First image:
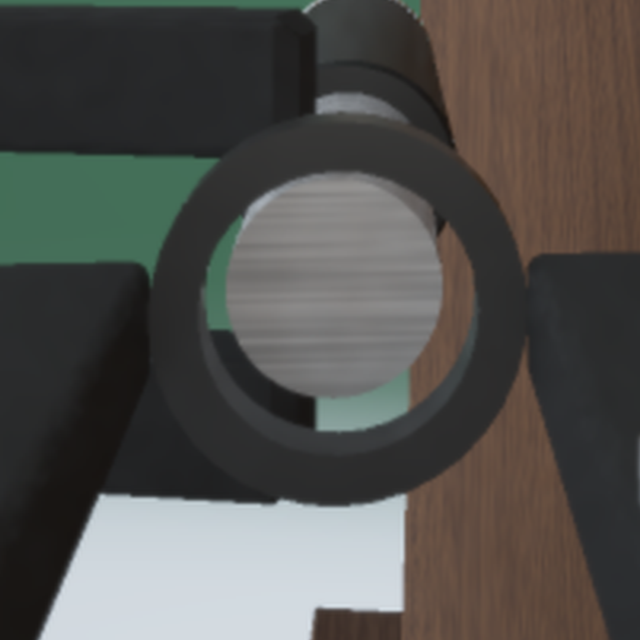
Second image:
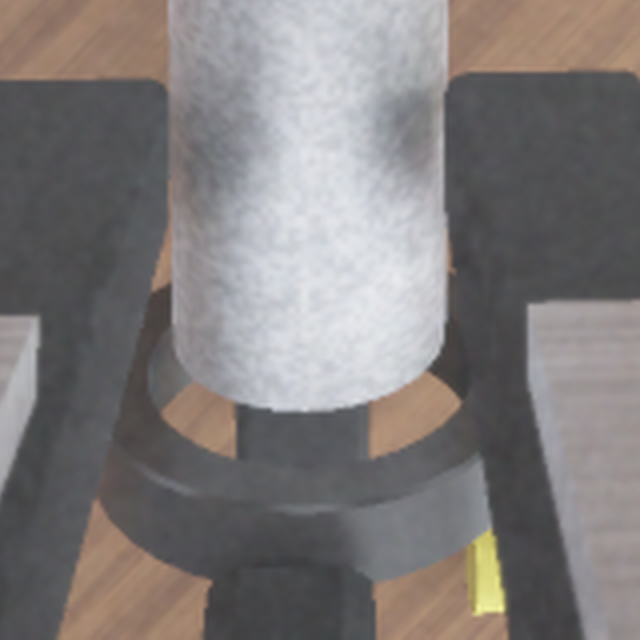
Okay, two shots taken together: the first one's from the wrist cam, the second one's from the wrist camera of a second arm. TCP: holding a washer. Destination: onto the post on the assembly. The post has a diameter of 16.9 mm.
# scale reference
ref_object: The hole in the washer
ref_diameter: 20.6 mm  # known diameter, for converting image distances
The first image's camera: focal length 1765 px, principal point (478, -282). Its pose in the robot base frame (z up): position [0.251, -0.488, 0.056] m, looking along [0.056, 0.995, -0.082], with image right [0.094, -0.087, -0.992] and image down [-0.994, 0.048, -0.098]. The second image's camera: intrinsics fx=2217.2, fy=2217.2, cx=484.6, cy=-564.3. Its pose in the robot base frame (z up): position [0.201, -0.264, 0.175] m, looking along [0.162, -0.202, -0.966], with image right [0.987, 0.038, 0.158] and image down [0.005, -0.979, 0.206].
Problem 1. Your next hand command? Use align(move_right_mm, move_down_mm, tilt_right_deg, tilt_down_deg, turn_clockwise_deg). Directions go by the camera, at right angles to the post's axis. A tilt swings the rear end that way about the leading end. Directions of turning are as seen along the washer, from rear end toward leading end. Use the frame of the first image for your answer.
align(-0.5, 0.2, 0, 0, 0)
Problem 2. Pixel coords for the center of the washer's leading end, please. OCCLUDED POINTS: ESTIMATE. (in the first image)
(340, 294)
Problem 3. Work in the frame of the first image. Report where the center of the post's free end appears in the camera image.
(334, 288)
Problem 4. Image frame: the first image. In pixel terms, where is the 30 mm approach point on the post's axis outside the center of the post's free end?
(321, 410)
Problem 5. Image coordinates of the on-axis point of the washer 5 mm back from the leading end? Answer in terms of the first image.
(339, 311)
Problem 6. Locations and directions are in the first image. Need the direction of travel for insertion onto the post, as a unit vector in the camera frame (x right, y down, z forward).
[-0.05, 0.07, 1.00]
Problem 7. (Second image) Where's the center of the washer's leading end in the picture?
(312, 363)
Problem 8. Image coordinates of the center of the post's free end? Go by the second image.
(309, 329)
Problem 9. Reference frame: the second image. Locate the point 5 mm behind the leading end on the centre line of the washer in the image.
(312, 435)
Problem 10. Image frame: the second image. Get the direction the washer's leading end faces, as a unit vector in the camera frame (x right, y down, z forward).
[0.01, -0.98, -0.18]
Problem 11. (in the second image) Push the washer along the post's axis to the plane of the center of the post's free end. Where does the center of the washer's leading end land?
(312, 324)
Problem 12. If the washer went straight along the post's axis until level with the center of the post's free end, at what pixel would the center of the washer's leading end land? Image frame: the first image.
(341, 285)
